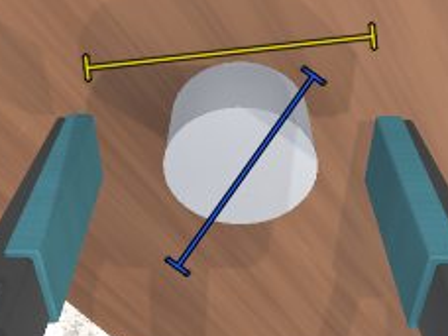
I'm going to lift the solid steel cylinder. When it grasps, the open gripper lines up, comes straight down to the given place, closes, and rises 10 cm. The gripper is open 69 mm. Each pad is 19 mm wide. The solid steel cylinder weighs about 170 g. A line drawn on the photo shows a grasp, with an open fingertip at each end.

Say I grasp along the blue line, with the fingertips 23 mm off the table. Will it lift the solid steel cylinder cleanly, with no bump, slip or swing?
No
